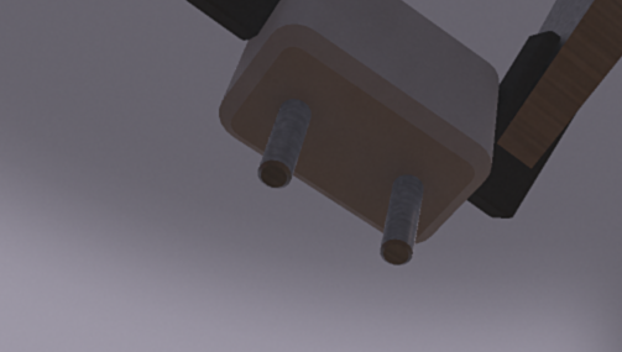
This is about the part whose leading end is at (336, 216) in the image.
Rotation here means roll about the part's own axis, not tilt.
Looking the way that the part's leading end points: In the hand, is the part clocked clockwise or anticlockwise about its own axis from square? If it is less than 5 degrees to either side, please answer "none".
none
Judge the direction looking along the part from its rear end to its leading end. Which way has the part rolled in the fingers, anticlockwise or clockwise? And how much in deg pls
2 degrees clockwise
